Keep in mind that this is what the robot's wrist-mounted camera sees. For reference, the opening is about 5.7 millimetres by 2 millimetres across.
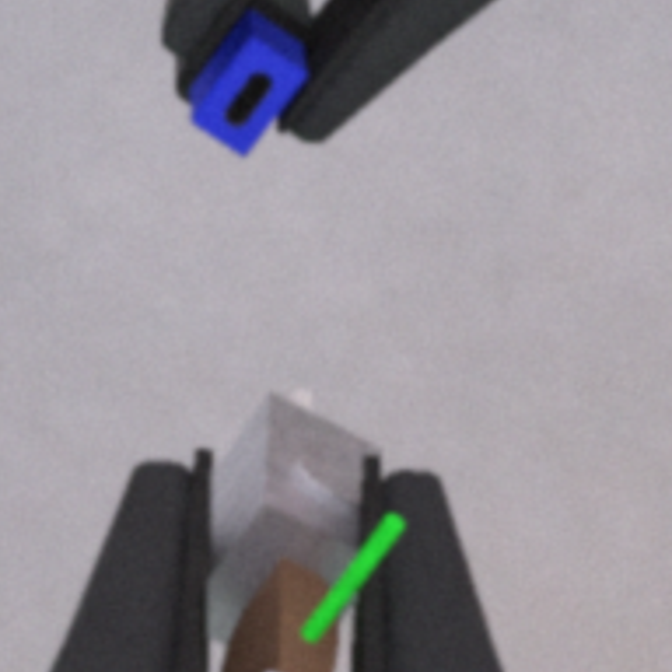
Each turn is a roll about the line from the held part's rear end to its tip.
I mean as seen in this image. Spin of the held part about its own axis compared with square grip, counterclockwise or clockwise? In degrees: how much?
Clockwise, 29°
